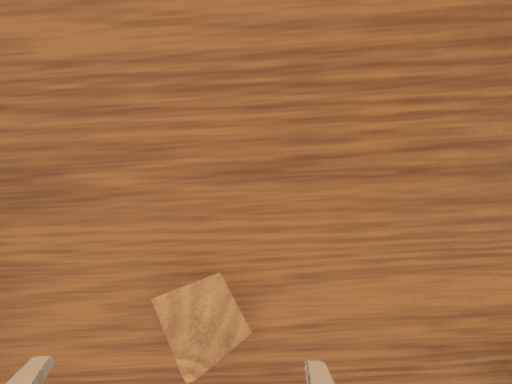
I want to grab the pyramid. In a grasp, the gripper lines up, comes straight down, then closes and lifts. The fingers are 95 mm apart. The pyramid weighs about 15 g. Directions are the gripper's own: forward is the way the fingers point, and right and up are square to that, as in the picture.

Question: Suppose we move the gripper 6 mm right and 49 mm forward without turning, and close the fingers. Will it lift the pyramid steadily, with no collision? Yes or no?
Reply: No
